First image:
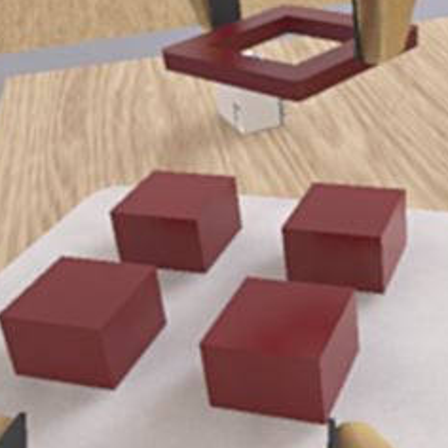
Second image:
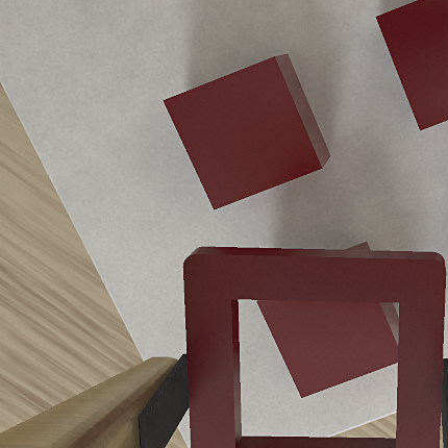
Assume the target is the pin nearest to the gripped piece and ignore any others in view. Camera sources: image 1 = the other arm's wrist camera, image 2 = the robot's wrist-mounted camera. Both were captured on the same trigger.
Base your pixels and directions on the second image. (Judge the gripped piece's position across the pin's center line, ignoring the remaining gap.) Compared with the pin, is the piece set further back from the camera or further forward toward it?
Further forward
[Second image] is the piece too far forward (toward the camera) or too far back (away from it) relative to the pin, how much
too far forward, 10.8 mm
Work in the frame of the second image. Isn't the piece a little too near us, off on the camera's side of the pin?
Yes
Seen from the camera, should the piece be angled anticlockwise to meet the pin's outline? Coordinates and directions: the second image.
Yes
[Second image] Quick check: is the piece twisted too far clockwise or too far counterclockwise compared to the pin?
clockwise
